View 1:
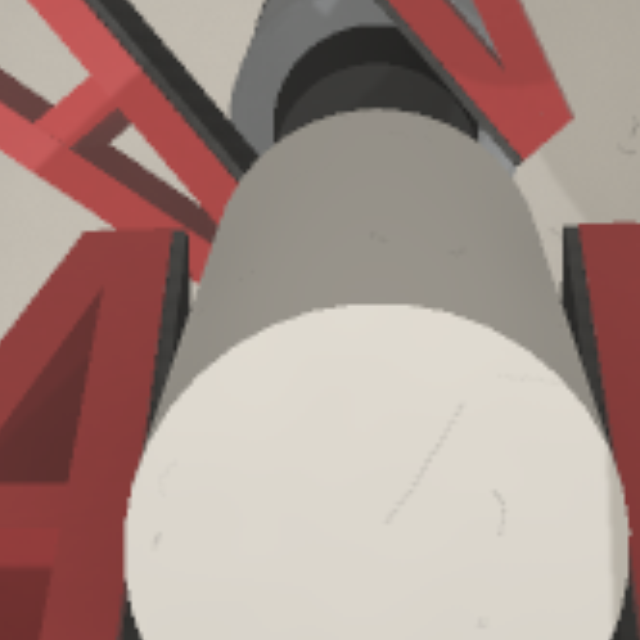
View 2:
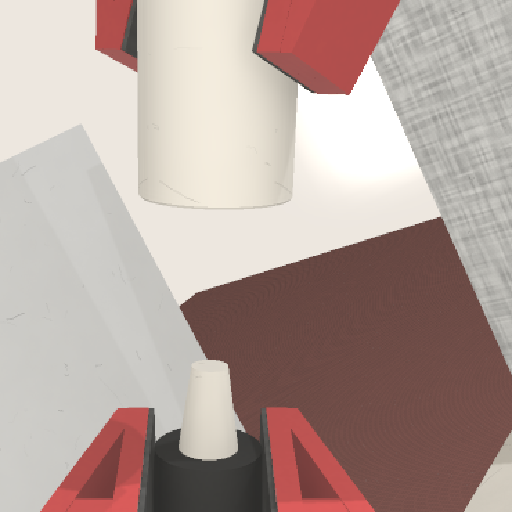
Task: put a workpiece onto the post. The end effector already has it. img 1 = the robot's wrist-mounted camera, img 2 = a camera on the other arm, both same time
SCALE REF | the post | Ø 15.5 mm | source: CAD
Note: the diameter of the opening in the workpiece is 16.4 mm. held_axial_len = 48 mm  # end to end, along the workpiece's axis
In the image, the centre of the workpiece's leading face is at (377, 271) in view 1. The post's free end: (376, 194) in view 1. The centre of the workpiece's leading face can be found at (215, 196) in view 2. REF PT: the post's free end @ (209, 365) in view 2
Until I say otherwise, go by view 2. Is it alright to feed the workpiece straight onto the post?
Yes. It's lined up and straight, so guide it straight on.
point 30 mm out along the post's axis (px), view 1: (377, 300)
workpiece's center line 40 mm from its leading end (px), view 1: (377, 486)
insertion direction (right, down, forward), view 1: [-0.03, -0.13, 0.99]
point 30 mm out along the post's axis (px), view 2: (214, 120)
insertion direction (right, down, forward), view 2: [-0.02, 0.95, 0.30]
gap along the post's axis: 21.2 mm
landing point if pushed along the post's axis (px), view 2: (211, 364)
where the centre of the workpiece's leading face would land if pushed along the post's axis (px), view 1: (376, 200)
